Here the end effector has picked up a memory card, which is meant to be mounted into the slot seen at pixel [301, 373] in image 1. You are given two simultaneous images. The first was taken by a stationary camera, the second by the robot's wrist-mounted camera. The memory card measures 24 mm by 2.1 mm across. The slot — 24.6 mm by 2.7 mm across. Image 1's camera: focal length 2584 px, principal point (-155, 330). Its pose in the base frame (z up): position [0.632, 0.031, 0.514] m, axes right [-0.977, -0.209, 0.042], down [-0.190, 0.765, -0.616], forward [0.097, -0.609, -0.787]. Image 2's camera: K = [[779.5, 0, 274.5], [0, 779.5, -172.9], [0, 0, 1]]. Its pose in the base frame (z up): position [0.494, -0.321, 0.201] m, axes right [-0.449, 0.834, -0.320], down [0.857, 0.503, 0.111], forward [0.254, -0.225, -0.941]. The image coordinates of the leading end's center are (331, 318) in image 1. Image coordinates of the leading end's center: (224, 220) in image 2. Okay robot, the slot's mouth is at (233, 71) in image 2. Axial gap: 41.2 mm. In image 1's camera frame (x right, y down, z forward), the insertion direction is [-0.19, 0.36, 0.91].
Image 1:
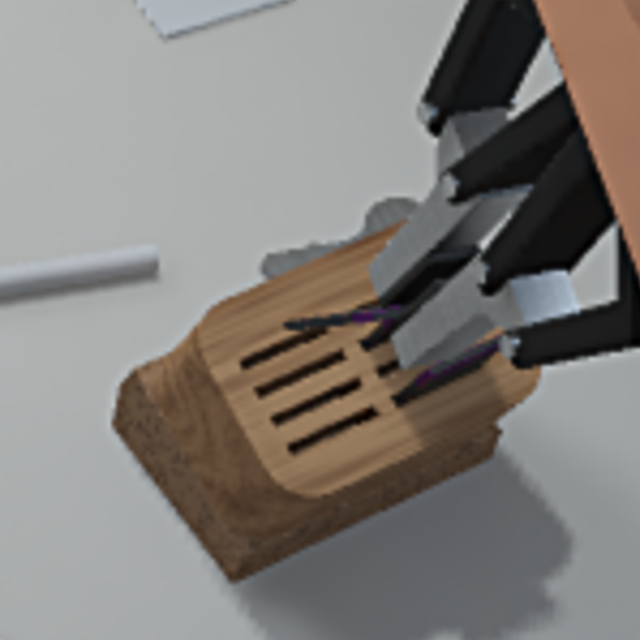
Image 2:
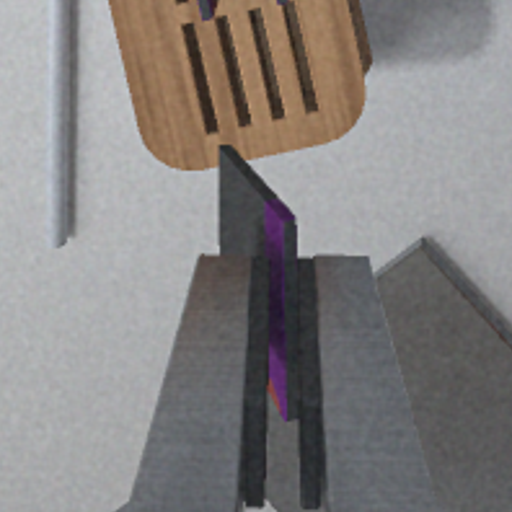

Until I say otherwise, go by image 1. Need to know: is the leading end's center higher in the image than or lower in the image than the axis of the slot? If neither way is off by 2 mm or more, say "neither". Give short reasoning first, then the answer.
Leading end at (331, 318), slot at (301, 373)
Gap along the axis ≈ 41.2 mm
Pushed straight in, it lands at (264, 386)
Its miss has a component of 15.0 px down in the image
Scale that way ≈ 4.15 px/mm
Offset = 15.0 / 4.15 = 3.6 mm
Answer: lower

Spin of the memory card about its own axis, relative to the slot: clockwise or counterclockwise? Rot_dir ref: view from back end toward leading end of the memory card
clockwise

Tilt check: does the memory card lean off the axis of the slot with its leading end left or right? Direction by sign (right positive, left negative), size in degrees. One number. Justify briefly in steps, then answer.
Leading end at (331, 318)
20 mm back along its center line: (387, 312)
If it were straight, that would be at (367, 282)
The difference has a component of 19.8 px right
At about 4.64 px/mm, that's 19.8 / 4.64 = 4.3 mm
Its back end leans asin(4.3 / 20) = 12° that way, so its leading end points left
Answer: -12

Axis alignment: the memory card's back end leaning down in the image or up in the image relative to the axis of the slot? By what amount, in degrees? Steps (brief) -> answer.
Leading end at (331, 318)
20 mm back along its center line: (387, 312)
If it were straight, that would be at (367, 282)
The difference has a component of 26.0 px down in the image
At about 4.55 px/mm, that's 26.0 / 4.55 = 5.7 mm
Its back end leans asin(5.7 / 20) = 17° that way, so its leading end points up in the image
Answer: 17 deg down
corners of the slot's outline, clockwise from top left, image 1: (254, 389), (342, 348), (348, 359), (260, 399)
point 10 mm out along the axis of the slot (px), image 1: (317, 358)
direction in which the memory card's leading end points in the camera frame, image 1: [-0.39, 0.06, 0.92]
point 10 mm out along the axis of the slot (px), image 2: (230, 89)
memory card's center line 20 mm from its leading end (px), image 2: (262, 275)
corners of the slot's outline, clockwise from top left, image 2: (215, 18), (227, 15), (252, 125), (240, 127)
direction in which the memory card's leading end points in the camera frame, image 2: [-0.32, 0.09, 0.94]
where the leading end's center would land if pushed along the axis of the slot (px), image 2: (239, 115)

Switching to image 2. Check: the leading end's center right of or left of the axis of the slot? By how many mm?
2.7 mm right

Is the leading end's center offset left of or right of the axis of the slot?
right
